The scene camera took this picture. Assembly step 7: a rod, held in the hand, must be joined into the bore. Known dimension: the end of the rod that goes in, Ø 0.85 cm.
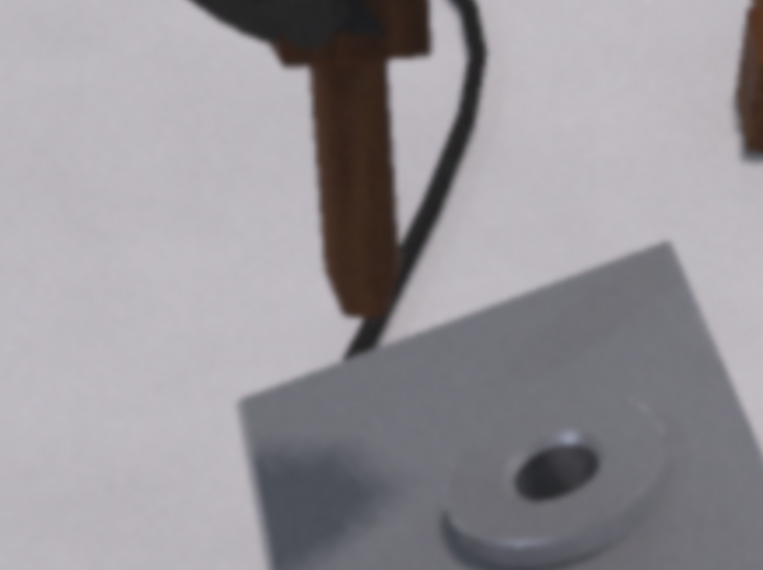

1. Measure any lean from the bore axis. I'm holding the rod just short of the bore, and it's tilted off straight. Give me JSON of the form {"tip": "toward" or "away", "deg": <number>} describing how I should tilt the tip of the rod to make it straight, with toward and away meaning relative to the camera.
{"tip": "away", "deg": 16}

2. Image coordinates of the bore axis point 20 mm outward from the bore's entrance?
(497, 318)

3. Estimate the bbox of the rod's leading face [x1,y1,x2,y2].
[341, 305, 388, 318]

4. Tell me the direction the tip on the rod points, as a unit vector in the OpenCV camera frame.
[0.04, 0.91, 0.42]

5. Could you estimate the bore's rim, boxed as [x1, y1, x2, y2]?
[511, 437, 596, 495]

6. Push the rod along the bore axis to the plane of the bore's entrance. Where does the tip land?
(407, 413)

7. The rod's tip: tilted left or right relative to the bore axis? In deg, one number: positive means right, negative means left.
-18

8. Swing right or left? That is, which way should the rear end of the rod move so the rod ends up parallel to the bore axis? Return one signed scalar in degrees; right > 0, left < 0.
-18

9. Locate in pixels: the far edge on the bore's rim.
(543, 442)

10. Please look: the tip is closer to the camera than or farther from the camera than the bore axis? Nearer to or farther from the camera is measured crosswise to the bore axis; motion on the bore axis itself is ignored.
Farther

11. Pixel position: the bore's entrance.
(553, 466)

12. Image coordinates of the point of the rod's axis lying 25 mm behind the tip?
(349, 83)

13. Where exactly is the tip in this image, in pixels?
(365, 312)

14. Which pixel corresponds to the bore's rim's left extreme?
(512, 482)
